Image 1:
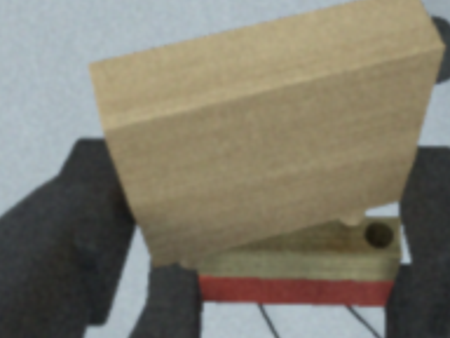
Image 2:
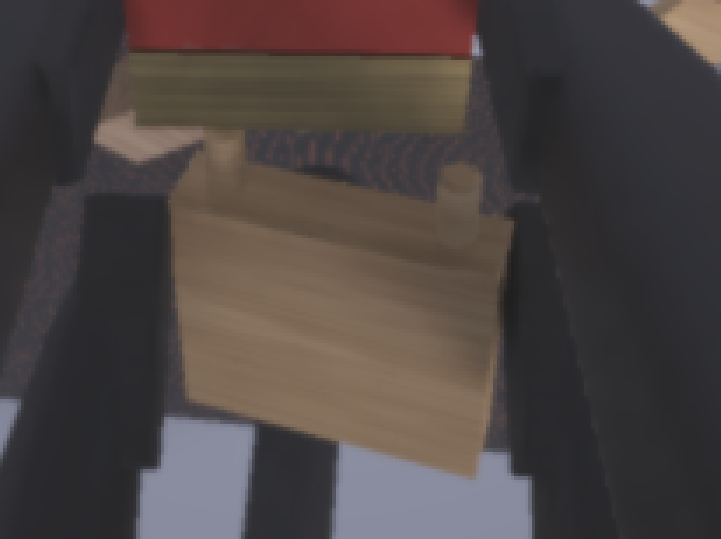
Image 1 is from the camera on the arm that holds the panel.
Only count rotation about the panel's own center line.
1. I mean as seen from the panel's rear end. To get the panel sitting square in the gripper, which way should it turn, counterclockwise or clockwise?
Clockwise
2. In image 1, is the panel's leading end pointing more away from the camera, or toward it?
Away
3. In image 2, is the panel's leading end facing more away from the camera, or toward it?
Toward
